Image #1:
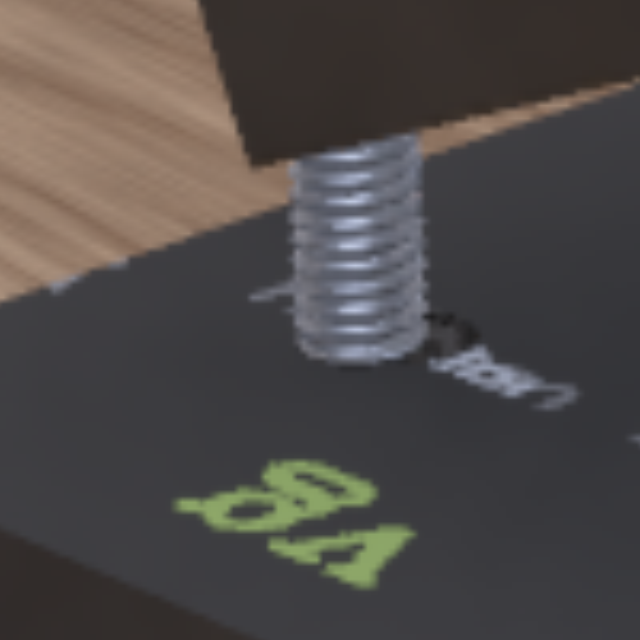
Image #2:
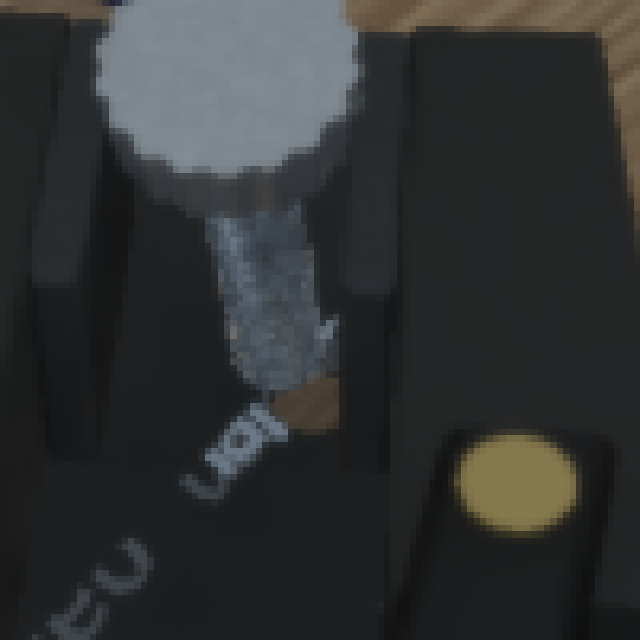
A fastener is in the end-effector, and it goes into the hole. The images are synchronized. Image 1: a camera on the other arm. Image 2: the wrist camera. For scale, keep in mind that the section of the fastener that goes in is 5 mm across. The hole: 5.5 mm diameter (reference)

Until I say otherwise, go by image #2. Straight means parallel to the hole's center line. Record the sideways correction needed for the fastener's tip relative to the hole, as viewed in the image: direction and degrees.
Left, 2.3°
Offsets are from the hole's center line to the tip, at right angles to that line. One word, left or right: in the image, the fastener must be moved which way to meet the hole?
right
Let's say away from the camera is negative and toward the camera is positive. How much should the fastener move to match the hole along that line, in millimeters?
+1.8 mm
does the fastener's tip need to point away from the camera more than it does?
yes
